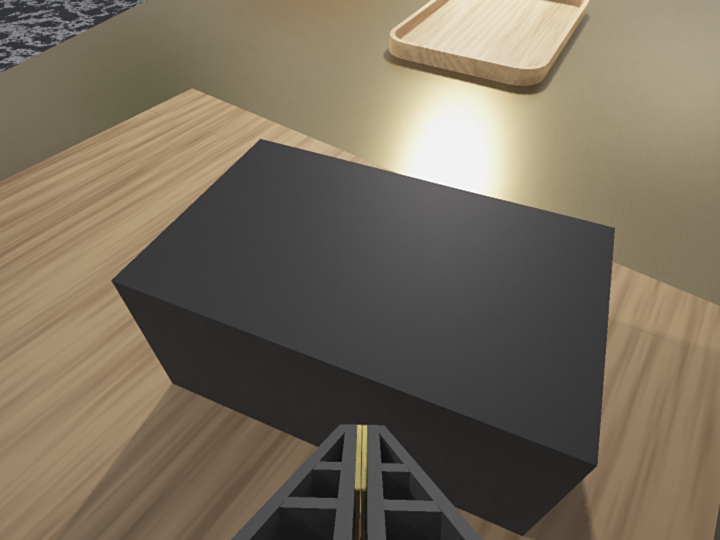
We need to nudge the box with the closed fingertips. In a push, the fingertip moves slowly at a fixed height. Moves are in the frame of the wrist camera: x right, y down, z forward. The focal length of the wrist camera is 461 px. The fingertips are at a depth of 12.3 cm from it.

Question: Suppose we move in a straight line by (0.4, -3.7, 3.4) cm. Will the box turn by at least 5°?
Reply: No.

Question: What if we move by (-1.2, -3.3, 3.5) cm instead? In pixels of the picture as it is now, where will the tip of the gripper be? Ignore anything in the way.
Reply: (325, 312)

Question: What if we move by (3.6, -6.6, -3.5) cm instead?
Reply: (552, 174)

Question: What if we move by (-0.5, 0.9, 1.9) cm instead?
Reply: (345, 453)
